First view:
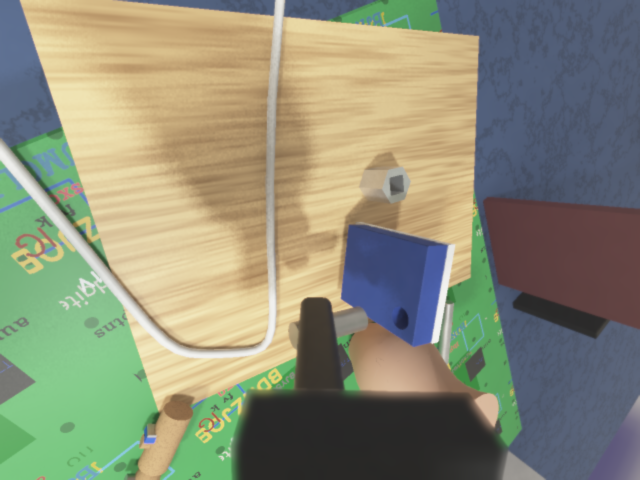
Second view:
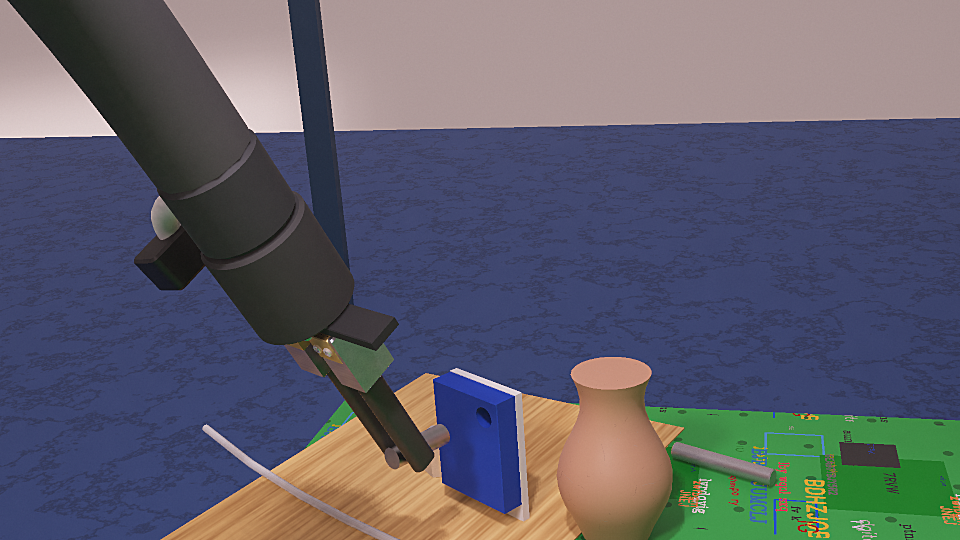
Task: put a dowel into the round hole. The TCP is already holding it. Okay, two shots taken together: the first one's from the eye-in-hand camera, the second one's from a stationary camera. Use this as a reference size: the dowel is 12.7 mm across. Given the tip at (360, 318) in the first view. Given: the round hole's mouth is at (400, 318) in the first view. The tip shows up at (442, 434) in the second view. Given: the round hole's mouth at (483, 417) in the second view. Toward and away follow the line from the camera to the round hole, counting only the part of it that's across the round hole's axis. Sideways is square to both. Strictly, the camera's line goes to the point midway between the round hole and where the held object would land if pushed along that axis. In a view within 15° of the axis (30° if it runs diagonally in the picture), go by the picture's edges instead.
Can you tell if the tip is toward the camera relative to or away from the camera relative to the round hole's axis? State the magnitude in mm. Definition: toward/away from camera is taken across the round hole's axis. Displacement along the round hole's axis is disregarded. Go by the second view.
Away, 4 mm
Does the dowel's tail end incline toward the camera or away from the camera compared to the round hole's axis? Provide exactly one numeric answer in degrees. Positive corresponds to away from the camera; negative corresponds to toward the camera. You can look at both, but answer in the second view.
-4
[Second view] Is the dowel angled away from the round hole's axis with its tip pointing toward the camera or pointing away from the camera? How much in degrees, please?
Away, 4 degrees
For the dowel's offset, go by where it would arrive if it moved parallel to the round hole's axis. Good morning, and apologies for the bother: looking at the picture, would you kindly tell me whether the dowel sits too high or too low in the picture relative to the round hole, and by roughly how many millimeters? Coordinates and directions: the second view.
Too high, by 2 mm
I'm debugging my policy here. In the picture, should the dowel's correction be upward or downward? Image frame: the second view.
Downward
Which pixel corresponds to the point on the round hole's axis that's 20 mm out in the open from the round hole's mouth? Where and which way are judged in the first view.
(373, 323)
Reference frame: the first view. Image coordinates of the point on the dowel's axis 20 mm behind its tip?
(328, 326)
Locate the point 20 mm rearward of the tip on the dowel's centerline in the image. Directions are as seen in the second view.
(417, 446)
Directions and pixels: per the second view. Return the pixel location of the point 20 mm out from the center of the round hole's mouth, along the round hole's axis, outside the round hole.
(458, 429)
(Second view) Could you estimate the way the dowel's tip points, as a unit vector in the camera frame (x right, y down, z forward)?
[0.69, -0.24, 0.69]
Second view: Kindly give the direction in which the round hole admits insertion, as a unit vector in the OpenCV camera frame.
[0.73, -0.26, 0.63]
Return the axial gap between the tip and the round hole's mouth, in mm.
30 mm
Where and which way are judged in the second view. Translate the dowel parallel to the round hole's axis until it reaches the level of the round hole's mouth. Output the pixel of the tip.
(479, 416)
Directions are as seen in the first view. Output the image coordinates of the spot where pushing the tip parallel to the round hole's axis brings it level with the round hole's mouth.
(400, 311)
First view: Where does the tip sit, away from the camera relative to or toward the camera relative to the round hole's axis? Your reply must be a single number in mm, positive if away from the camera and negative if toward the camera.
-2
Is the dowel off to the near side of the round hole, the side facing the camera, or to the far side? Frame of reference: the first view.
near
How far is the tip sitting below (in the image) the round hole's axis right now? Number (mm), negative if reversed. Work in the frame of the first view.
-4
